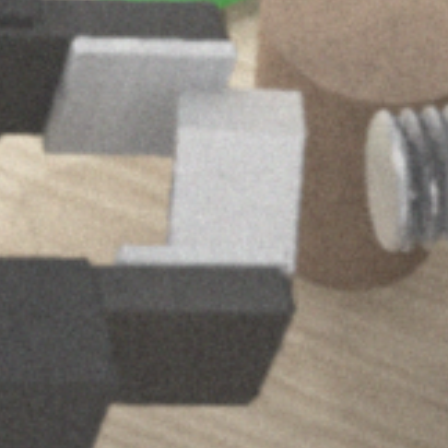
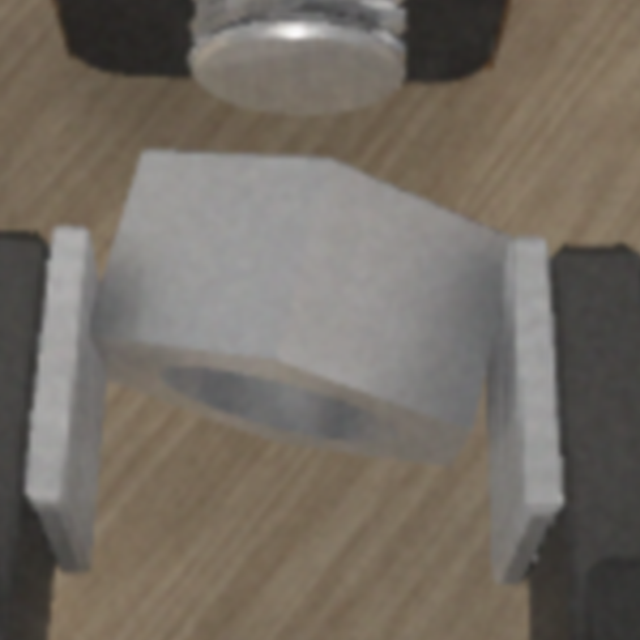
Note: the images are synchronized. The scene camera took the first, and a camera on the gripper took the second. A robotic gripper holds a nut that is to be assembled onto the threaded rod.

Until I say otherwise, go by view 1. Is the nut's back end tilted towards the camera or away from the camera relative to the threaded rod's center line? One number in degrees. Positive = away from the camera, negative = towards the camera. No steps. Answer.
9

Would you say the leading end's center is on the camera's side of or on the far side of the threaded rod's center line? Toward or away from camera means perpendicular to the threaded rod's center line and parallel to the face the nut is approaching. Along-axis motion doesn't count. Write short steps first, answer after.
View 1: leading end at x=292, y=224, threaded rod at x=381, y=182
View 2: leading end at x=326, y=225, threaded rod at x=297, y=77
Let g be the gap along the axis, d the offset away from view 1's camera, and s the offset downward in view 1
s ≈ 3.6 mm
In view 1 it looks 10.1 mm out along the axis: 0.97 g + 0.23 d = 10.1
In view 2 it looks 2.3 mm across the axis (right is positive): -0.62 d + 0.78 s = 2.3
Solving: g = 10.2 mm, d = 0.8 mm
Final answer: Far side

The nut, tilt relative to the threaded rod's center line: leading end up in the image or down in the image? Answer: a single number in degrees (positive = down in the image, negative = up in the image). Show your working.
Leading end at x=292, y=224
10 mm back along its center line: x=202, y=217
If it were straight, that would be at x=203, y=233
The difference has a component of 15.6 px up in the image
At about 9.1 px/mm, that's 15.6 / 9.1 = 1.7 mm
Its back end leans asin(1.7 / 10) = 10° that way, so its leading end points down in the image
Final answer: 10
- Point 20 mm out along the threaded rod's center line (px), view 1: x=204, y=200
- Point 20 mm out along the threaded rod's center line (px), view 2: x=290, y=348
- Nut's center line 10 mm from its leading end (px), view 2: x=290, y=357
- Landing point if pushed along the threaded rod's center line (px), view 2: x=328, y=93
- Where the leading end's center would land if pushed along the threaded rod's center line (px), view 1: x=382, y=215
